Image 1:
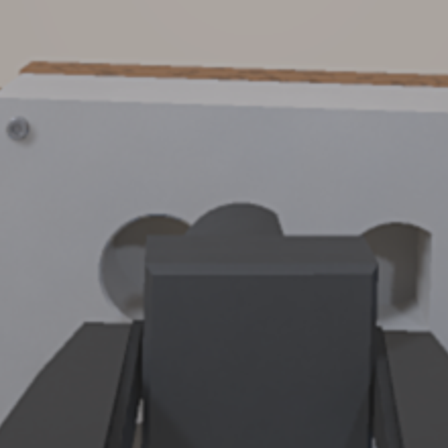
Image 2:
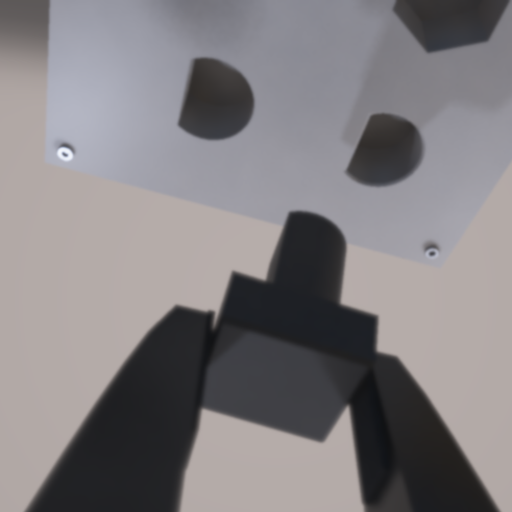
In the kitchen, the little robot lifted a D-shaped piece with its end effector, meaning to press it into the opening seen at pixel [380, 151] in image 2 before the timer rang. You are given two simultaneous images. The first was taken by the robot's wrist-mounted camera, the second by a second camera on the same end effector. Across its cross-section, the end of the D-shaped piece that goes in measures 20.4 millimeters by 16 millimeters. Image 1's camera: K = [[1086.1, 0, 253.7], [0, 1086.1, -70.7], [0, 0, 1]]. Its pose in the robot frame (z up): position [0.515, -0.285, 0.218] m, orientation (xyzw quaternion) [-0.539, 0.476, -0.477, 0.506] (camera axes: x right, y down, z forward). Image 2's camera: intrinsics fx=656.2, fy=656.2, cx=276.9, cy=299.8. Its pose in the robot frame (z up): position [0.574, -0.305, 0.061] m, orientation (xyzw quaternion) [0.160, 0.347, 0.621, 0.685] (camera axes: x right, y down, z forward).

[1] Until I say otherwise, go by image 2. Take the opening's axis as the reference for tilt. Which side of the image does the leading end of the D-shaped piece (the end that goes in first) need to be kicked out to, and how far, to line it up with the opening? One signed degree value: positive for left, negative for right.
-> 4.5°
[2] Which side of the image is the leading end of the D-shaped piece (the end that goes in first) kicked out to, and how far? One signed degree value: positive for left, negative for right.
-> -4.5°
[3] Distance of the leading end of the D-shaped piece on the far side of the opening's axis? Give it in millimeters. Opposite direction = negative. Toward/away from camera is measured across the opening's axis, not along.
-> 5.8
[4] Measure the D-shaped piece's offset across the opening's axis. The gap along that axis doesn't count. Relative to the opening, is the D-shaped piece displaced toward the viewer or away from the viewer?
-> Away from the viewer
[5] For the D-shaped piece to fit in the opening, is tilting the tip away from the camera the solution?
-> No
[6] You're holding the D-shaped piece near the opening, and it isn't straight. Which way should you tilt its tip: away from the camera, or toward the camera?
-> toward
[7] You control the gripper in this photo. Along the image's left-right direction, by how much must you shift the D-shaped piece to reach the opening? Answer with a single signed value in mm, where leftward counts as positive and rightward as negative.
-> -18.8 mm
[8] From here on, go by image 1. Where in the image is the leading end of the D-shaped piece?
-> [239, 265]
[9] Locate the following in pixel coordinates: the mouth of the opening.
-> [157, 272]
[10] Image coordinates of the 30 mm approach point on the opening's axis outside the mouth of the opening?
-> [139, 338]
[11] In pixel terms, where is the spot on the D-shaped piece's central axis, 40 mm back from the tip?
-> [259, 378]
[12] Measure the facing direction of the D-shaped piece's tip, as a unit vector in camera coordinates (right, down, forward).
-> [-0.07, -0.03, 1.00]
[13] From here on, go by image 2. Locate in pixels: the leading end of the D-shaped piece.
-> [302, 246]
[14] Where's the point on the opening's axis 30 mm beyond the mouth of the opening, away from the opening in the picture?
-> [386, 227]
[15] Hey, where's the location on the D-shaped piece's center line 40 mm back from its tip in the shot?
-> [277, 382]
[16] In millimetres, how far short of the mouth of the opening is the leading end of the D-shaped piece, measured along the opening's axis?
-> 29.4 mm
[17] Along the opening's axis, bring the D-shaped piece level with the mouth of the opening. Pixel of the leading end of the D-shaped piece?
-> [307, 171]
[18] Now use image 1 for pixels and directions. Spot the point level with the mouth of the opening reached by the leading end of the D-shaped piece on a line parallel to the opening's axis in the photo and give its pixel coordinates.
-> [243, 211]
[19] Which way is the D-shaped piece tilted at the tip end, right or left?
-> Left
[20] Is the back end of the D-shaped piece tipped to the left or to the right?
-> right
